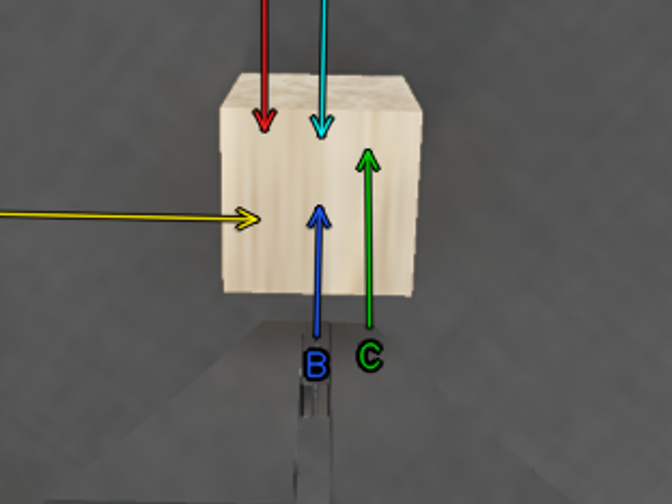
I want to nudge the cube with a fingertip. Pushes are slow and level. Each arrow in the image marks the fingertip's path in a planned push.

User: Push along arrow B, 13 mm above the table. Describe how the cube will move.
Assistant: It slides along with almost no turn.
